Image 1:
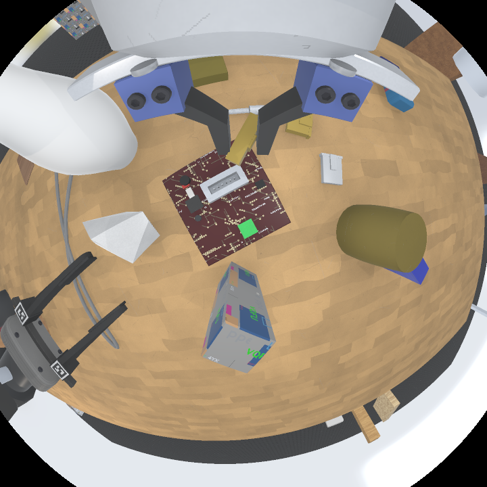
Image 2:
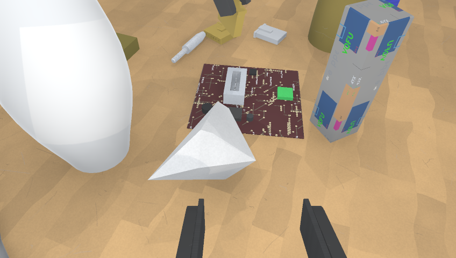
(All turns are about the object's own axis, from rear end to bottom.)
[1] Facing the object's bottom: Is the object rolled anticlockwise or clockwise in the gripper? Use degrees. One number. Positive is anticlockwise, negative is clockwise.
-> 27
